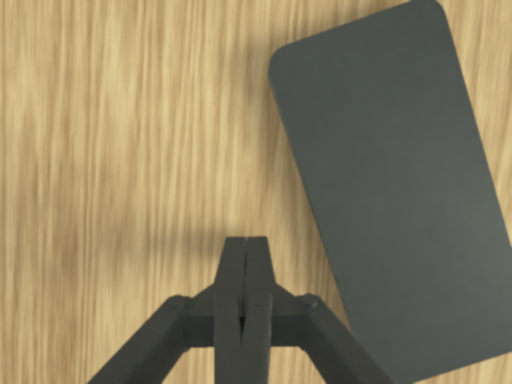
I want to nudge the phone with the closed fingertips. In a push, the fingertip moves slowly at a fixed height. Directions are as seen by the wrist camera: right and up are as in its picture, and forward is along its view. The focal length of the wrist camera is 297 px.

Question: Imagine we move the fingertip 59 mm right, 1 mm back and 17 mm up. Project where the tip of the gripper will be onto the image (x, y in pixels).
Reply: (384, 210)

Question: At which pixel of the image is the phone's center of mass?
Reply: (400, 202)

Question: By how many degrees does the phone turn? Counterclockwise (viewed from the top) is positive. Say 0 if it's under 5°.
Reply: 0
